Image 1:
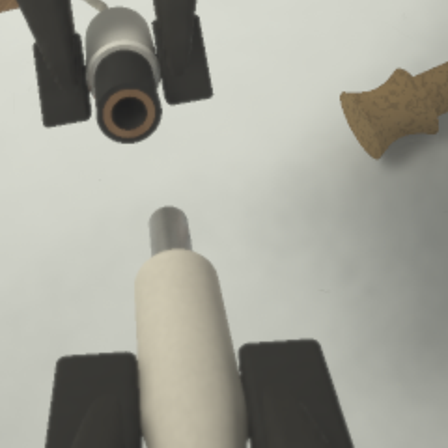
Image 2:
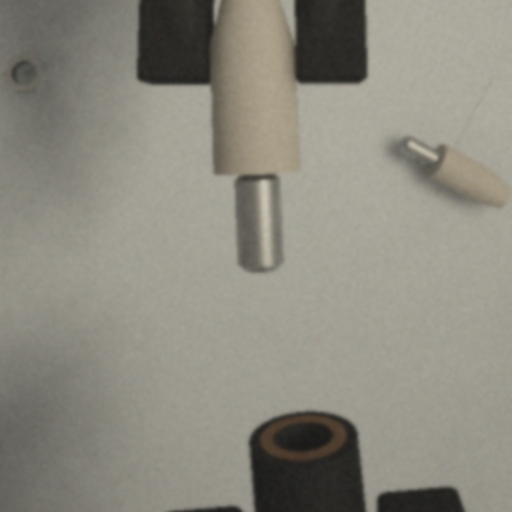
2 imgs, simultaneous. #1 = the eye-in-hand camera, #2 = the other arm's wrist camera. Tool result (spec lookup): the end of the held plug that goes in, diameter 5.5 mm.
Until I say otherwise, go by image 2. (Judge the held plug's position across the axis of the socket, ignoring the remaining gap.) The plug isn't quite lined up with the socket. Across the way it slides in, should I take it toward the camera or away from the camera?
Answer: toward
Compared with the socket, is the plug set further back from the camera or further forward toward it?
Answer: Further back
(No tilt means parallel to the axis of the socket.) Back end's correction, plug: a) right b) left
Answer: b
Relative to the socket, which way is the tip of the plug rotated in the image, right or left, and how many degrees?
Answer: Left, 3 degrees
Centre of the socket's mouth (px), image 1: [129, 113]
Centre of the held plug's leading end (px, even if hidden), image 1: [167, 219]
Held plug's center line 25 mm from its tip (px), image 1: [192, 406]
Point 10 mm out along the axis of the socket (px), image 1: [134, 151]
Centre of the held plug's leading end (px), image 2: [261, 269]
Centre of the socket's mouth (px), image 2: [303, 436]
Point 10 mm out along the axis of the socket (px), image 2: [293, 327]
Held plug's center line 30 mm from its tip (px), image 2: [250, 17]
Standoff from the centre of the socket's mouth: 14.0 mm
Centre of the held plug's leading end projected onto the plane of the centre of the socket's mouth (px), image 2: [272, 400]
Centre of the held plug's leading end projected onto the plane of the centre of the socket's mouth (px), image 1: [155, 157]
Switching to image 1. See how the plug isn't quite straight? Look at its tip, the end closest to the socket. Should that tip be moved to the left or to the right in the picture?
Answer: Left
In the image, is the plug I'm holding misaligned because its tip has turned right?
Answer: Yes
